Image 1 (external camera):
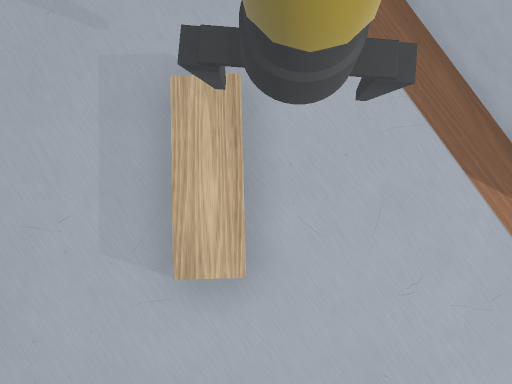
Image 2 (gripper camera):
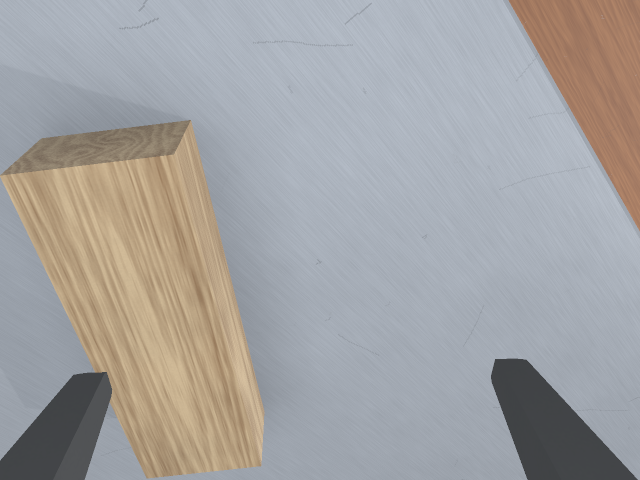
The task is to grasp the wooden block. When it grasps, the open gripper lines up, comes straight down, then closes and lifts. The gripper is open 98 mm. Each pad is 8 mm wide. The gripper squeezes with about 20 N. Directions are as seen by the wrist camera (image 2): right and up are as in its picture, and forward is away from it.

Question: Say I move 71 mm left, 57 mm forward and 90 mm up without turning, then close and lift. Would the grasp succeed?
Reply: No
